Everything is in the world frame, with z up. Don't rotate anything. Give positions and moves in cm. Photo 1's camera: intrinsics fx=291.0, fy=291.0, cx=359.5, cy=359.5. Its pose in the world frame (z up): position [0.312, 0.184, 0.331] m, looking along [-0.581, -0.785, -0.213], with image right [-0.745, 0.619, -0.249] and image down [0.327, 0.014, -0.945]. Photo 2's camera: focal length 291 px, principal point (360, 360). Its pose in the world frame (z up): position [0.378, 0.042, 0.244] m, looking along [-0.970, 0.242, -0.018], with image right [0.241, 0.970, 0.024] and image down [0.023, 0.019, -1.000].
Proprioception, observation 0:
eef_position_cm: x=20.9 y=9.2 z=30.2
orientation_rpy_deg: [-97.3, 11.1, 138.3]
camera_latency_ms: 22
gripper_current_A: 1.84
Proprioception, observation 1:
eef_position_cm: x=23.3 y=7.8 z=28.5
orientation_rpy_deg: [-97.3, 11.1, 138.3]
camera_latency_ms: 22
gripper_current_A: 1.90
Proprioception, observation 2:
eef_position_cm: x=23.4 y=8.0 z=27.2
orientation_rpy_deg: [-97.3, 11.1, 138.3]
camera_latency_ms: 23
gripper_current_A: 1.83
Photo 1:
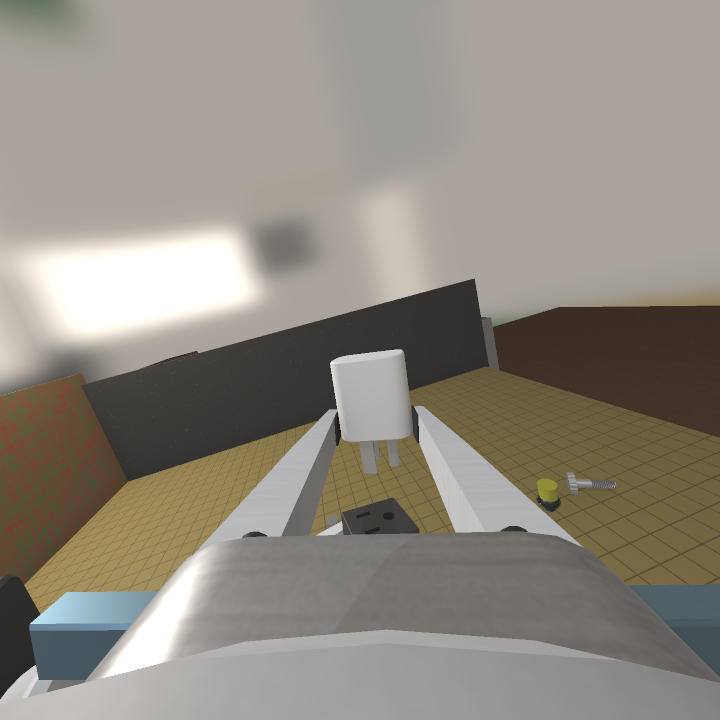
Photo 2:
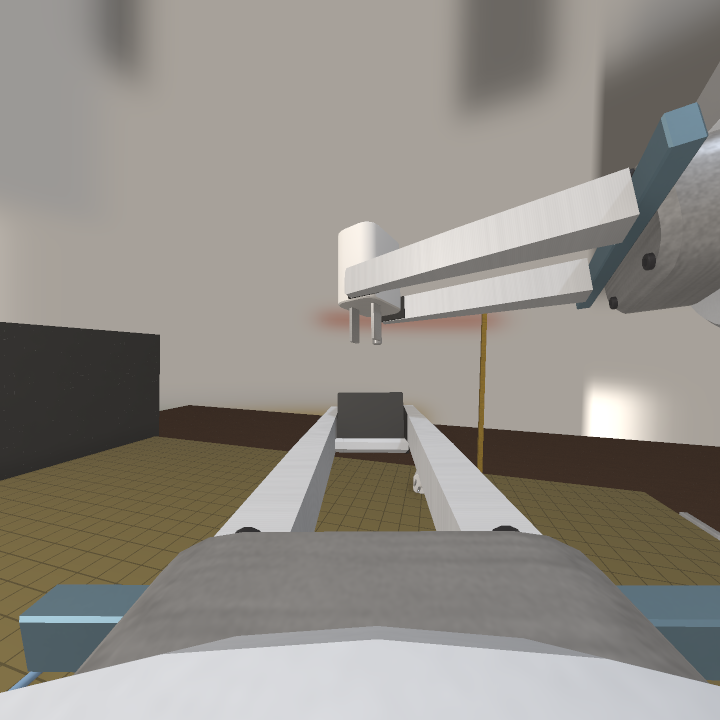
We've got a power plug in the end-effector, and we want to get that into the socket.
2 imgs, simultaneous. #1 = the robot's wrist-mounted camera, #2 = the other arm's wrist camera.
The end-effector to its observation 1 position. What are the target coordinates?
x=23.3 y=7.8 z=28.5

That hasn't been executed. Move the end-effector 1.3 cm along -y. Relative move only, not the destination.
x=0.0 y=-1.3 z=0.0
